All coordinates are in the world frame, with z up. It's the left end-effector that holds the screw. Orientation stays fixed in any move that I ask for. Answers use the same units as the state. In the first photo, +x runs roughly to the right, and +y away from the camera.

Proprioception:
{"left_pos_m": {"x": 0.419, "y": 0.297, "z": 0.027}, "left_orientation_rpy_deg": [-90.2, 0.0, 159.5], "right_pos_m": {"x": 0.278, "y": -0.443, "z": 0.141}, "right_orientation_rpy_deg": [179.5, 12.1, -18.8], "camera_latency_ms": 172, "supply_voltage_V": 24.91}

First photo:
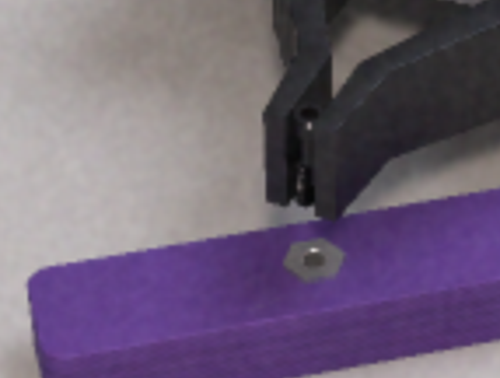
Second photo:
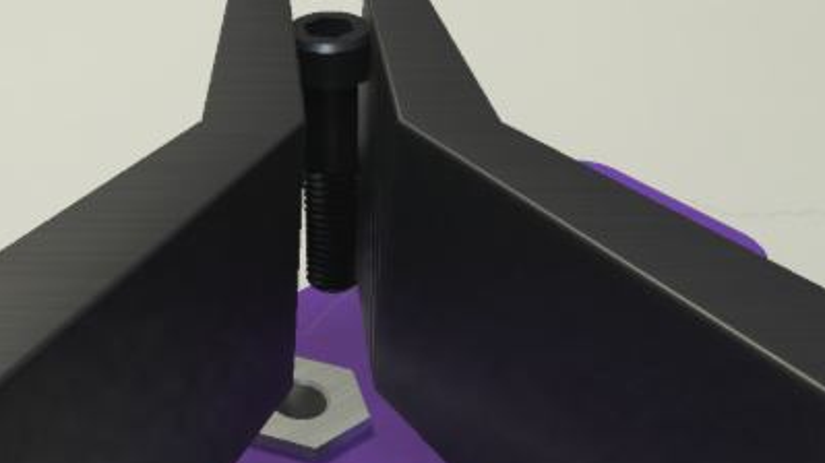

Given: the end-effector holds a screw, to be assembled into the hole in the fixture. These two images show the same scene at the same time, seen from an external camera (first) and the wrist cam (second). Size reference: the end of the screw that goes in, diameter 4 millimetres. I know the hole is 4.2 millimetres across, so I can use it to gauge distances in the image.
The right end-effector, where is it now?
{"x": 0.278, "y": -0.443, "z": 0.141}

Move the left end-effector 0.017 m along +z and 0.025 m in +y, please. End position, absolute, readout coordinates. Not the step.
{"x": 0.419, "y": 0.322, "z": 0.044}
